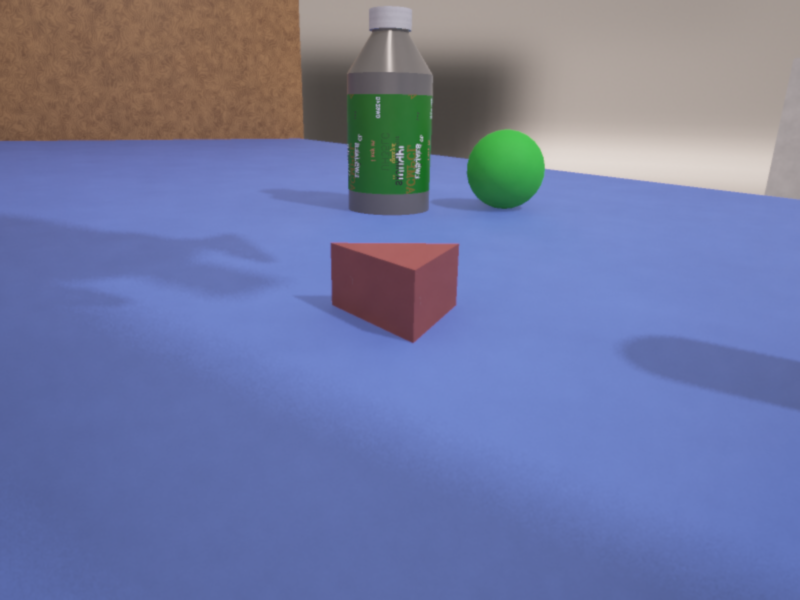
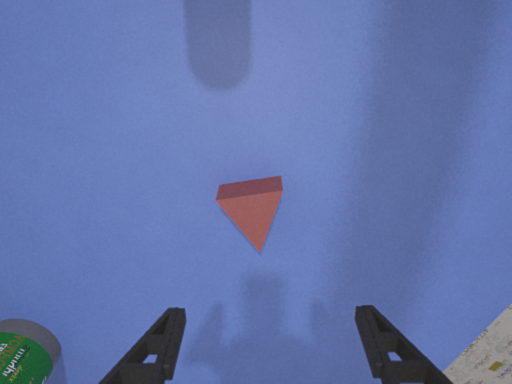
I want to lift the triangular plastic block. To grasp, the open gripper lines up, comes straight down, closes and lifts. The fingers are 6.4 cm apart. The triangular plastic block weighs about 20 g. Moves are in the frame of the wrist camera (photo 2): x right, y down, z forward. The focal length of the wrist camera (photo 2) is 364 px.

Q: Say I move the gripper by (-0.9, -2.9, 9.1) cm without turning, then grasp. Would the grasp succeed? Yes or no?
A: No
